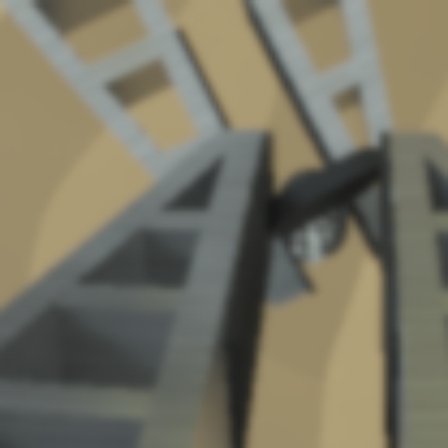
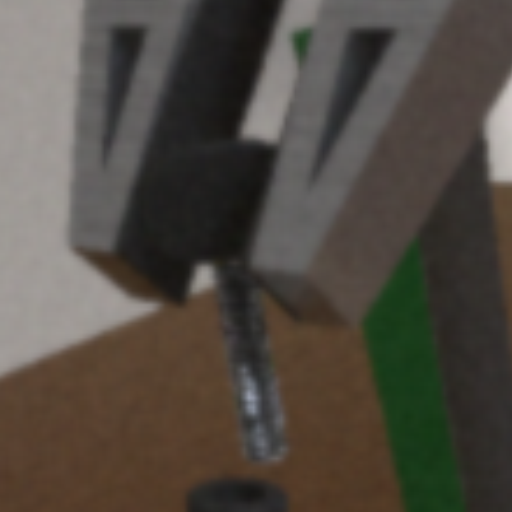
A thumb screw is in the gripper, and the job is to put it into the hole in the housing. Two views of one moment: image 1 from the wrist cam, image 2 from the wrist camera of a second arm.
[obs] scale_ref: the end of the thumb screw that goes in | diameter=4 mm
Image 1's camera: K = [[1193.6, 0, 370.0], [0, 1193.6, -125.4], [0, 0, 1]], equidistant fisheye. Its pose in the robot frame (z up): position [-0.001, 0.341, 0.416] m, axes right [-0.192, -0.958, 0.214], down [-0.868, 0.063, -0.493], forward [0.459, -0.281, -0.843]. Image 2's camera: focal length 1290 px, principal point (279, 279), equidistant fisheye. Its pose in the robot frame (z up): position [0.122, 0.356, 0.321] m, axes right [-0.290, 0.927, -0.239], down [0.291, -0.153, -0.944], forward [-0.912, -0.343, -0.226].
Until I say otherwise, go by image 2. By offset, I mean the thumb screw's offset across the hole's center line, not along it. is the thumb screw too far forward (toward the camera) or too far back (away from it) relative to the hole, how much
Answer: too far back, 5 mm
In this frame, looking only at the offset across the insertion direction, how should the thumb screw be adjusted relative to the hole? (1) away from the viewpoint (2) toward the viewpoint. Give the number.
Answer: 2
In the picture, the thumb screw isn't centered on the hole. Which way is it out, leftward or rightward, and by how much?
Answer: Rightward, 3 mm
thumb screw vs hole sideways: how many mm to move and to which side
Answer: 3 mm, left
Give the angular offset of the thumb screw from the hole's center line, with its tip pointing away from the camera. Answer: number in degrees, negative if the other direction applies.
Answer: 7
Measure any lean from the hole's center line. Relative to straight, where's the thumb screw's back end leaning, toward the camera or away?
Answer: It's leaning toward the camera.
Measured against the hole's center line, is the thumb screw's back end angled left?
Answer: Yes
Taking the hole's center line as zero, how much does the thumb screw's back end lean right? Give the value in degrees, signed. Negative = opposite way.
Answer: -9
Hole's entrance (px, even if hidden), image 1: (312, 204)
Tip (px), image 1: (311, 248)
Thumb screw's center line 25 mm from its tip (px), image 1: (325, 186)
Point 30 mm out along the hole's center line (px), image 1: (303, 171)
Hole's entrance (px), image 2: (236, 493)
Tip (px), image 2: (266, 454)
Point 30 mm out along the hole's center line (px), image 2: (234, 138)
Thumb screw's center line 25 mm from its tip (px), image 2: (219, 180)
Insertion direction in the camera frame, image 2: [0.00, 0.98, 0.20]
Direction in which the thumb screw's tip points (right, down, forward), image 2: [0.15, 0.94, 0.31]
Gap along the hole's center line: 2 mm
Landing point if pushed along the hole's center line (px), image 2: (266, 474)
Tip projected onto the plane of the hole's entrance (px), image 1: (312, 249)
